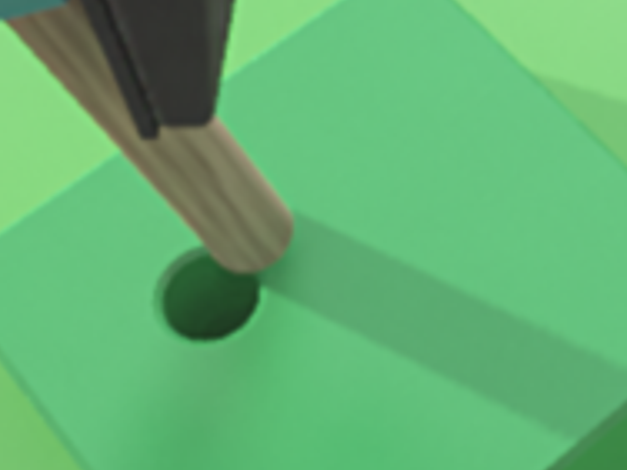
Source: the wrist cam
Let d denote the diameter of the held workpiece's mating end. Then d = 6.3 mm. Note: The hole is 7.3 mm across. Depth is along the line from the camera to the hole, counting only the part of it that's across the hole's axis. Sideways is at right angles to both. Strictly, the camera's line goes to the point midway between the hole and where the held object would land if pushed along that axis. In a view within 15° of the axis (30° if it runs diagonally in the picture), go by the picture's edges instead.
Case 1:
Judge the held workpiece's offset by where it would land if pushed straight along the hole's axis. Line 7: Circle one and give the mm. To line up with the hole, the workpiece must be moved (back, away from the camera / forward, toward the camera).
Forward, toward the camera, 2.8 mm

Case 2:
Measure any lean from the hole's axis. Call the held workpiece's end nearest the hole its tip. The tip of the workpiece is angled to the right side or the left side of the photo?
It is angled to the right side.

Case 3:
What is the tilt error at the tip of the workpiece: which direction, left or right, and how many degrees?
Right, 8°

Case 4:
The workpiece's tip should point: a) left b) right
a

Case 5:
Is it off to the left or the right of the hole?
right
